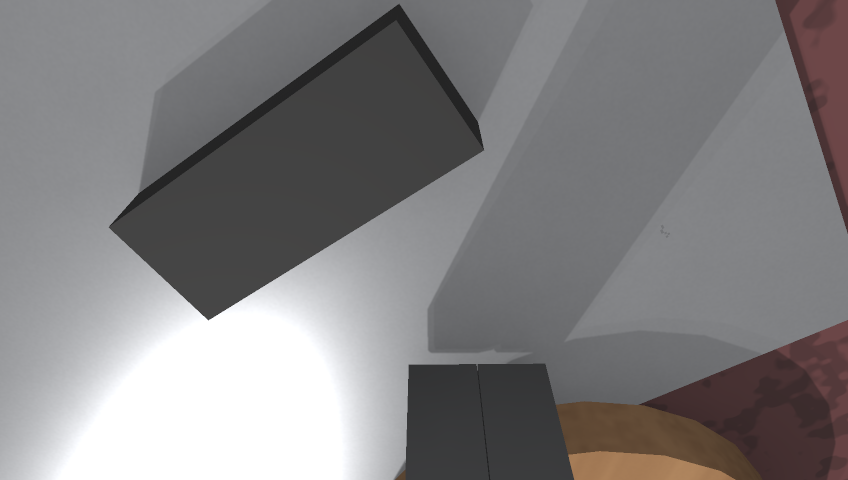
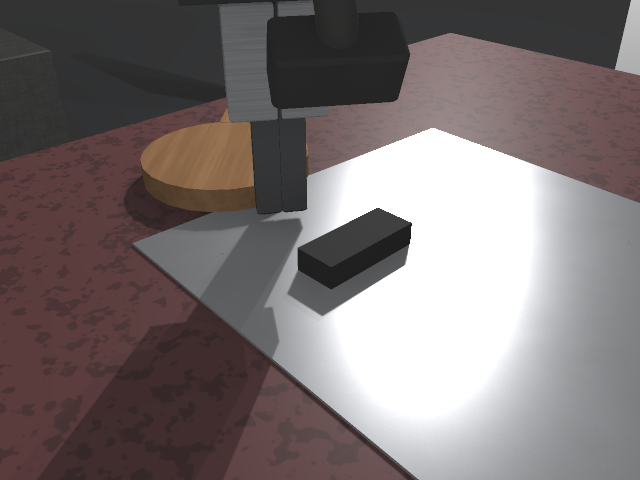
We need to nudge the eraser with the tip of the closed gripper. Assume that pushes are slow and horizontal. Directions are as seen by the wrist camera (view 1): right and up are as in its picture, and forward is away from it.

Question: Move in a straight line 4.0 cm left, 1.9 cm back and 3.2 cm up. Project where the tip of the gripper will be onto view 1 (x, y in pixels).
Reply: (258, 219)

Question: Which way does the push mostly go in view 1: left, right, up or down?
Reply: left

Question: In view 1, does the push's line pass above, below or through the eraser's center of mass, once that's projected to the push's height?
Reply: Below it

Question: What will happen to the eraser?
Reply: It slides, and turns clockwise by about 30° (seen from above).
